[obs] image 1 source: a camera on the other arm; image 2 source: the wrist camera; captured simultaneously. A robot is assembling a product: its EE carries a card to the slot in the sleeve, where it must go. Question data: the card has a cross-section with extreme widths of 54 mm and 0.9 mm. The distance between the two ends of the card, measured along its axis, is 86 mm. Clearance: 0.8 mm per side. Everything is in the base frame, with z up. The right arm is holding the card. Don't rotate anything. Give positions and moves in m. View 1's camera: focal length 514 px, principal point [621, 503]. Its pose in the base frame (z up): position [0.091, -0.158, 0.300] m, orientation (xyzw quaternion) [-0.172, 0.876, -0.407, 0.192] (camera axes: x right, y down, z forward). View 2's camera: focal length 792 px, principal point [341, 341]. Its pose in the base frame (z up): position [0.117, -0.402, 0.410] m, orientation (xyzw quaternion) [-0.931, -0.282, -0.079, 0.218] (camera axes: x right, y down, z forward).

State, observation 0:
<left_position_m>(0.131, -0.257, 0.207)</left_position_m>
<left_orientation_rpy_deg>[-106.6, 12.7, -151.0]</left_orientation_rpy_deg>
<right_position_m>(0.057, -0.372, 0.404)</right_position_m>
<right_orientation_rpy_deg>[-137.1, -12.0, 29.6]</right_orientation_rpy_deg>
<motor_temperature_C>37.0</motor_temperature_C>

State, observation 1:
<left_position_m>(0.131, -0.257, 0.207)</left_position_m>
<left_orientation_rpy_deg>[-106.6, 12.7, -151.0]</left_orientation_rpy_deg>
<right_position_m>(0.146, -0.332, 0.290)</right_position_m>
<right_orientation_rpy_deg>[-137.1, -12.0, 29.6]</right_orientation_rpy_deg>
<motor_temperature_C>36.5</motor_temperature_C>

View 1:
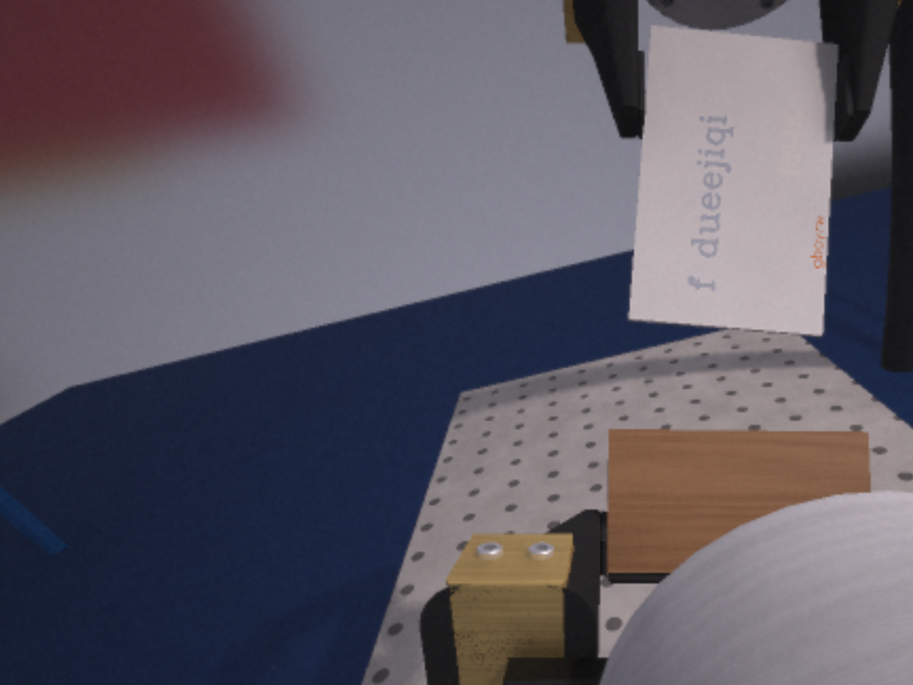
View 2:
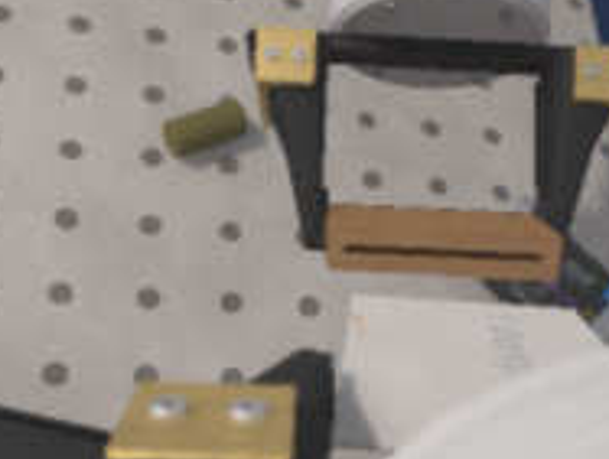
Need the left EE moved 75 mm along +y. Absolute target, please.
(0.131, -0.182, 0.207)
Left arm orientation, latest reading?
[-106.6, 12.7, -151.0]
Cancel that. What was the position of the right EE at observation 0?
(0.057, -0.372, 0.404)
